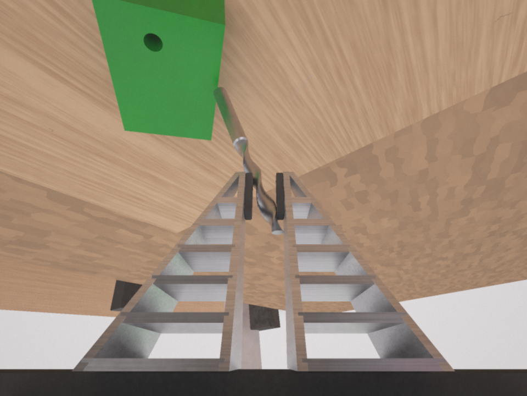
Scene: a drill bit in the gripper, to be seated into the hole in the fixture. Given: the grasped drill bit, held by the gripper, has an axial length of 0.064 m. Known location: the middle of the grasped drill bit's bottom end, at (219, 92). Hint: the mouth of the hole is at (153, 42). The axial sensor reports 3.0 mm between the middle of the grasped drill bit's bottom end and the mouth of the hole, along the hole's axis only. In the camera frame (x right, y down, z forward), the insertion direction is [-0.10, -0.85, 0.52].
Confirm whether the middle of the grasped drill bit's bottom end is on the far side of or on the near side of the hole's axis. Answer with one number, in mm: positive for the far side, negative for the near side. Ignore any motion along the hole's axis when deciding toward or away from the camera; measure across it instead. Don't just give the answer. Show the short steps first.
Leading end at (219, 92), hole at (153, 42)
Gap along the axis ≈ 3.0 mm
Pushed straight in, it lands at (219, 87)
Its miss has a component of 27.7 px to the far side
Scale that way ≈ 2.5 px/mm
Offset = 27.7 / 2.5 = 11.1 mm
Answer: 11.1
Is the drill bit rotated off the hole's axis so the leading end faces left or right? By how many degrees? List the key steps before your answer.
Leading end at (219, 92)
50 mm back along its center line: (261, 193)
If it were straight, that would be at (220, 198)
The difference has a component of 39.4 px right
At about 3.22 px/mm, that's 39.4 / 3.22 = 12.2 mm
Its back end leans asin(12.2 / 50) = 14° that way, so its leading end points left
Answer: Left, 14°
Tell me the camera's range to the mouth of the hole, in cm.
10.9 cm
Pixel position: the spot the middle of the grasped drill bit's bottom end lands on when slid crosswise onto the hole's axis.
(152, 47)
